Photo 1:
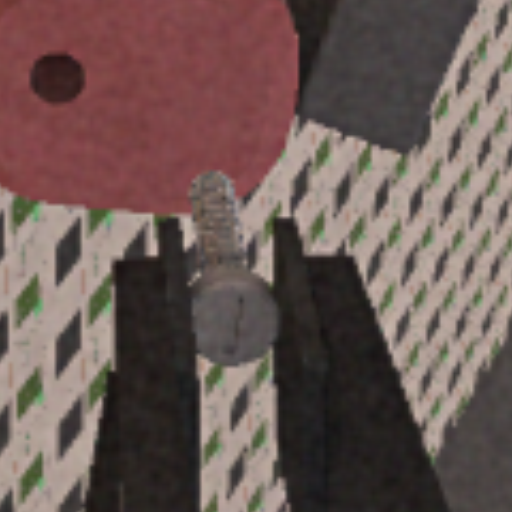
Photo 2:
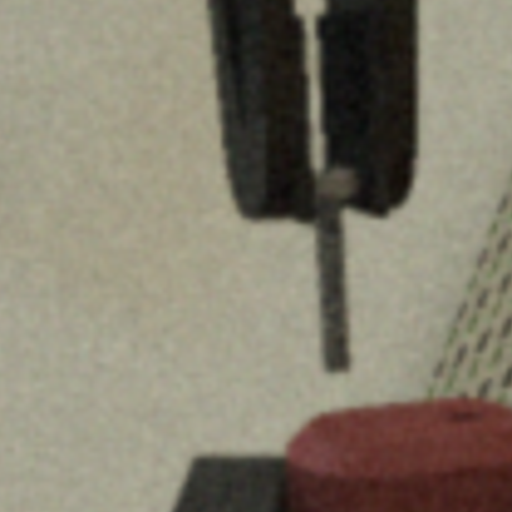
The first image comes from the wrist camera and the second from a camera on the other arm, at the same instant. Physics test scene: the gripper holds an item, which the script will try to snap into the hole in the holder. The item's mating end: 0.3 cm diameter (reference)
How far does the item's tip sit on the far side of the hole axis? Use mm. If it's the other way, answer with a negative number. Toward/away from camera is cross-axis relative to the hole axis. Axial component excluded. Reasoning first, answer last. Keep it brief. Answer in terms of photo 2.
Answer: Photo 2: tip at (336, 370), hole at (464, 417)
Photo 1: tip at (211, 190), hole at (57, 78)
Let g be the gap along the axis, d the offset away from photo 2's camera, and s the offset to the right in photo 2
s ≈ -11.6 mm
In photo 2 it looks 4.7 mm out along the axis: 0.97 g + 0.24 d + 0.01 s = 4.7
In photo 1 it looks 7.6 mm out along the axis: 0.39 g + 0.86 d - 0.32 s = 7.6
Solving: g = 4.3 mm, d = 2.6 mm
Answer: 2.6
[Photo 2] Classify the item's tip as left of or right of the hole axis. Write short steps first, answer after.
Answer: Tip at (336, 370), hole at (464, 417)
Gap along the axis ≈ 4.4 mm
Pushed straight in, it lands at (339, 416)
Its miss has a component of 124.7 px left
Scale that way ≈ 10.74 px/mm
Offset = 124.7 / 10.74 = 11.6 mm
Answer: left
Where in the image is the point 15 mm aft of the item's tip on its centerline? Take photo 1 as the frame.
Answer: (228, 298)
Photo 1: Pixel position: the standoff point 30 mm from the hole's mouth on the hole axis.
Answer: (63, 289)
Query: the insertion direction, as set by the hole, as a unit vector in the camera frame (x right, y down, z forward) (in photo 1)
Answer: [0.04, -0.26, 0.96]
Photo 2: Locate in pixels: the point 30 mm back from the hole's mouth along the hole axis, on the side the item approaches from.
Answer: (451, 84)
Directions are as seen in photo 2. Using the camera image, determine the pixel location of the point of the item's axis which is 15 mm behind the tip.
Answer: (328, 208)
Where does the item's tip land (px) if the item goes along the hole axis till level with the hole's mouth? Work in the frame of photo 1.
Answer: (207, 162)
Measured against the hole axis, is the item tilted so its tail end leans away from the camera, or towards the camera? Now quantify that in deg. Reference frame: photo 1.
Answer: 0°
